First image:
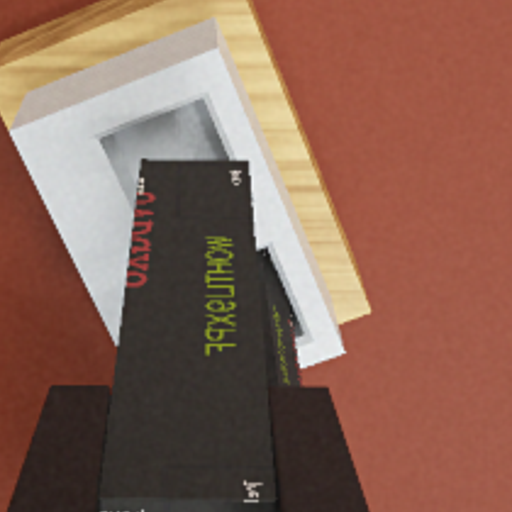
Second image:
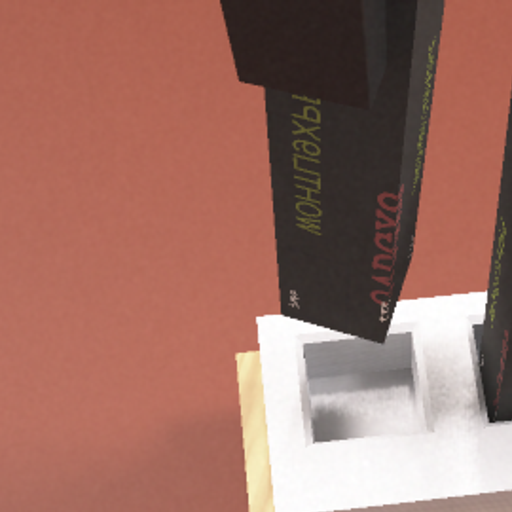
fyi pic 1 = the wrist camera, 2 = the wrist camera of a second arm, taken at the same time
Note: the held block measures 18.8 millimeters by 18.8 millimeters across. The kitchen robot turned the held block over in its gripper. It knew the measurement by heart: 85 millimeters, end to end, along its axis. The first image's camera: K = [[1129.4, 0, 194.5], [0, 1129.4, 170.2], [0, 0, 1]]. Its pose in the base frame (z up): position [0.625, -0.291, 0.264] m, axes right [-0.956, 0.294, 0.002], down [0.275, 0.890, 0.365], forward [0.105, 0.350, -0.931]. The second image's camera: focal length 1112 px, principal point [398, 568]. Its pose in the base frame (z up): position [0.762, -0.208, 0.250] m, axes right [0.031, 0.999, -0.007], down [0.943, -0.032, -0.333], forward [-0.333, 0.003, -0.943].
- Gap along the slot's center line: 26.1 mm
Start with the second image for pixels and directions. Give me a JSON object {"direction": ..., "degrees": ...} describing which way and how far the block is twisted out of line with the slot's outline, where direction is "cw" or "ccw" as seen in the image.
{"direction": "cw", "degrees": 22.7}
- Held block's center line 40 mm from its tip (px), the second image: [352, 135]
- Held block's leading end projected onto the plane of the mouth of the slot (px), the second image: [354, 360]
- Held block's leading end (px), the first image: [194, 207]
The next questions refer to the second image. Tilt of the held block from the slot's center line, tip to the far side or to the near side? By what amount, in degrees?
Far side, 2.1 degrees
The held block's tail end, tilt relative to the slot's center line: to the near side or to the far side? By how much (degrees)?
Near side, 2.1 degrees
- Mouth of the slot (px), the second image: [363, 382]
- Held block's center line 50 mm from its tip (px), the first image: [191, 374]
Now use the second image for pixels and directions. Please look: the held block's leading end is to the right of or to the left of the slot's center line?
Left
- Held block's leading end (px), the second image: [347, 286]
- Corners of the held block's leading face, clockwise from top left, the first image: [140, 158], [249, 159], [246, 253], [142, 252]
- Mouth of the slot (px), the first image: [172, 170]
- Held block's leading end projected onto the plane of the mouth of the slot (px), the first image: [194, 155]
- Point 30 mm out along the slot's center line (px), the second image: [356, 298]
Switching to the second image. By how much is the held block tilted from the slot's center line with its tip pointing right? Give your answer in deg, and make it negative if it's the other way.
-3.8
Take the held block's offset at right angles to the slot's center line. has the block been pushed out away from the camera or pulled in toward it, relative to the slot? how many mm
pushed out away from the camera, 5.2 mm
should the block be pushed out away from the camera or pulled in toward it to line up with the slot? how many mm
pulled in toward the camera, 5.2 mm
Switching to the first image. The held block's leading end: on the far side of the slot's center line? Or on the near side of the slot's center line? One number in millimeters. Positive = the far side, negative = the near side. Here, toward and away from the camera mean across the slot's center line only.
-3.3
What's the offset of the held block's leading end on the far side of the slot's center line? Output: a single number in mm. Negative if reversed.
-3.3
